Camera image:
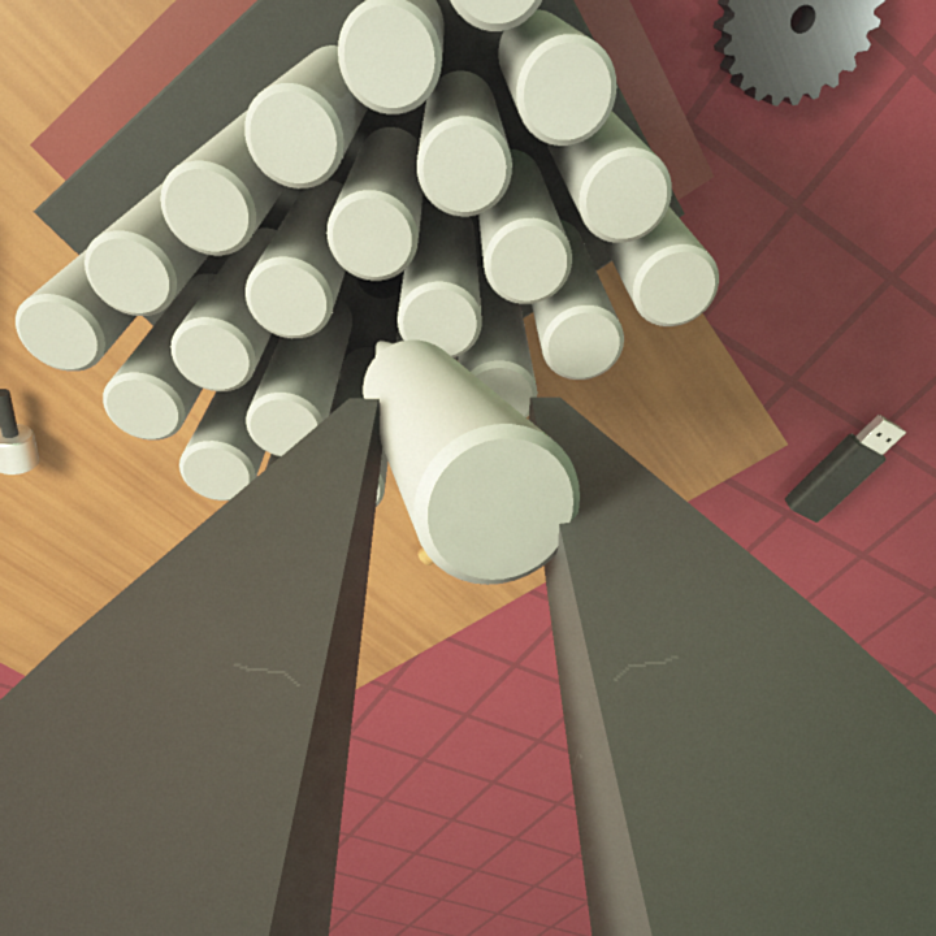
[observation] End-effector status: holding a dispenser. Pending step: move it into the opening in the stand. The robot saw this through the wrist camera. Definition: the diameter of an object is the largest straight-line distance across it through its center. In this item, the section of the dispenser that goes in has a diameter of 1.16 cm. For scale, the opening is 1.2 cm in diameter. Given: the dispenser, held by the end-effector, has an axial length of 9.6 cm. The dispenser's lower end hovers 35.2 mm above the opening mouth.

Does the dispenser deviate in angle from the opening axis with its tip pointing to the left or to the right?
Left
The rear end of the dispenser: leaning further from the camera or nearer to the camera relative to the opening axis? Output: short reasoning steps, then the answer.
Tip at (381, 346)
50 mm back along its center line: (419, 397)
If it were straight, that would be at (357, 492)
The difference has a component of 92.2 px nearer to the camera
At about 5.54 px/mm, that's 92.2 / 5.54 = 16.6 mm
Its rear end leans asin(16.6 / 50) = 19° that way, so its tip points further from the camera
So: Nearer
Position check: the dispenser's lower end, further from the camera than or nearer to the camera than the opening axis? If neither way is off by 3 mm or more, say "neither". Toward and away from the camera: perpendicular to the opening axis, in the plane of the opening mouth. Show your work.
Tip at (381, 346), opening at (380, 275)
Gap along the axis ≈ 35.2 mm
Pushed straight in, it lands at (392, 283)
Its miss has a component of 4.8 px further from the camera
Scale that way ≈ 3.85 px/mm
Offset = 4.8 / 3.85 = 1.2 mm
So: neither
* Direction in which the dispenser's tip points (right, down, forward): [-0.23, -0.30, 0.93]
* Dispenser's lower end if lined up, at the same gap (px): (367, 337)
